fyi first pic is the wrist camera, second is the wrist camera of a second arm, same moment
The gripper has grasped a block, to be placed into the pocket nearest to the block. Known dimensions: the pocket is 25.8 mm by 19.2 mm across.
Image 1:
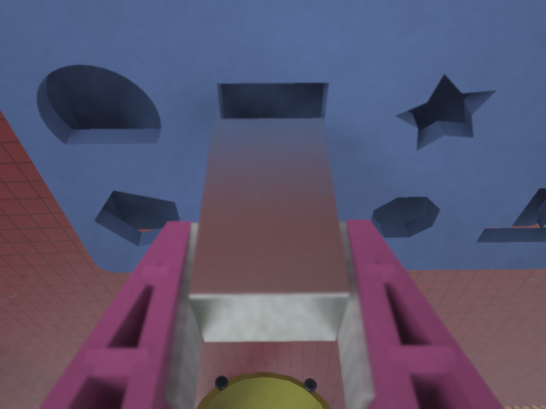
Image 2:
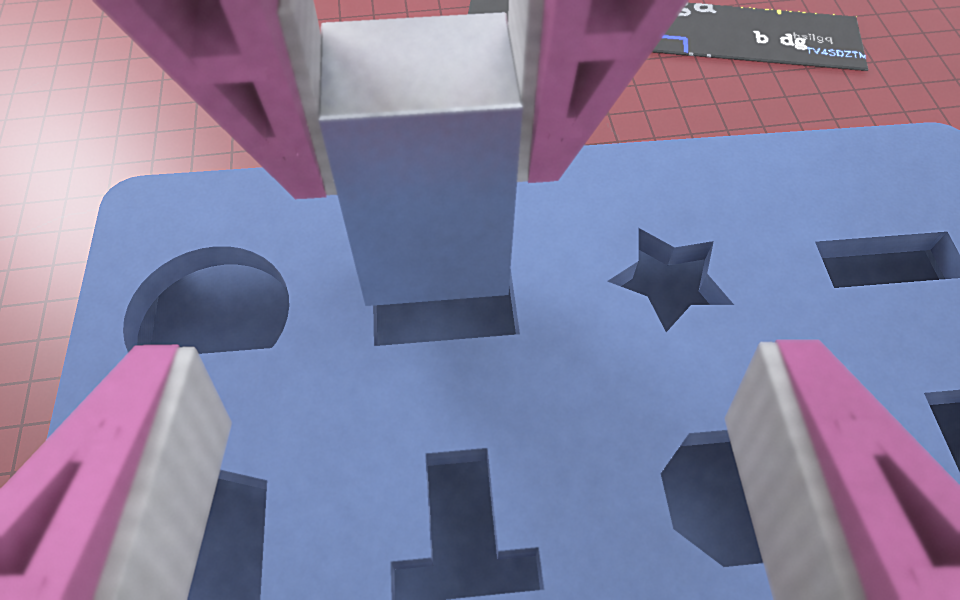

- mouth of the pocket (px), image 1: (272, 116)
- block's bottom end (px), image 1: (268, 147)
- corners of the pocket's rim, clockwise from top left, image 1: (216, 83), (328, 82), (321, 145), (224, 146)
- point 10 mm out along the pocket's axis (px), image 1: (273, 143)
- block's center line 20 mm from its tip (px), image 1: (268, 215)
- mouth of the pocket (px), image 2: (443, 294)
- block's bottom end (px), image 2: (434, 259)
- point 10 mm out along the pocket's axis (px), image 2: (441, 263)
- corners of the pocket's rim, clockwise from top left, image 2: (371, 256), (507, 246), (520, 334), (373, 346)
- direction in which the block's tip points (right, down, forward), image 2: [-0.01, 0.52, 0.85]
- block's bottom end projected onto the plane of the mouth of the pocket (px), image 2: (437, 294)
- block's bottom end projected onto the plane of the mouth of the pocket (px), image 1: (268, 117)
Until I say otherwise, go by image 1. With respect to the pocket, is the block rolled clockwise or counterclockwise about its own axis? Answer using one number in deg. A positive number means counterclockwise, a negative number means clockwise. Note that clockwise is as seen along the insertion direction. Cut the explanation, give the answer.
0
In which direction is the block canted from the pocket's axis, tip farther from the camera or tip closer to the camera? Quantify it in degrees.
0°
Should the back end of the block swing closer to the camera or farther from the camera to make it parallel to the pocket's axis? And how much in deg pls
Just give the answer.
0°
